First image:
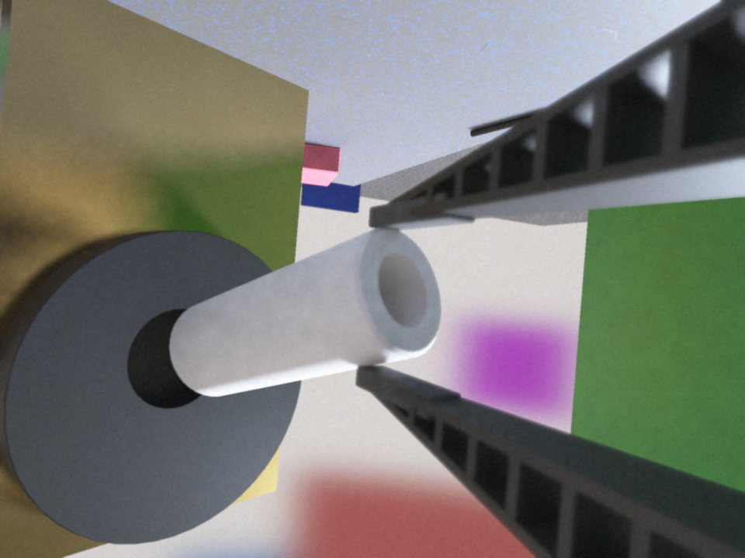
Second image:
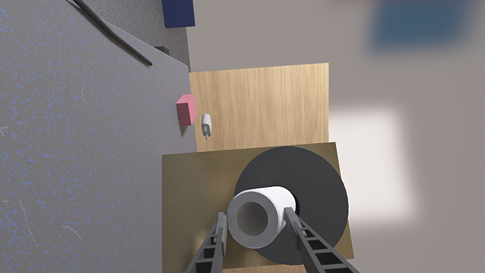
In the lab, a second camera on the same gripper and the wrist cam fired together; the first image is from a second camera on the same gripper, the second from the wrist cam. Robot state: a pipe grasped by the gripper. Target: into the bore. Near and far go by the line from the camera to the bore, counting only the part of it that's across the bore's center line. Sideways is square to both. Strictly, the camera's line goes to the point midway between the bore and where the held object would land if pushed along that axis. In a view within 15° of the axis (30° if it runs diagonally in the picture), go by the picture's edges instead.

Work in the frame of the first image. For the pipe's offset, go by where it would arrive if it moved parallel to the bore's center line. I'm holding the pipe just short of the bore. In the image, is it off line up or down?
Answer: up

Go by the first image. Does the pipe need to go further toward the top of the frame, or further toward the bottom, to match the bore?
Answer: Further toward the bottom

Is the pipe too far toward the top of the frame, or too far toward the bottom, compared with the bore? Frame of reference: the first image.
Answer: Too far toward the top

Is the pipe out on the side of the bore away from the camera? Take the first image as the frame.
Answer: Yes

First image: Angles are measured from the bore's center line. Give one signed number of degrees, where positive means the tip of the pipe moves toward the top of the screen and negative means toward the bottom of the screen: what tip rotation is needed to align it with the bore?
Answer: 17
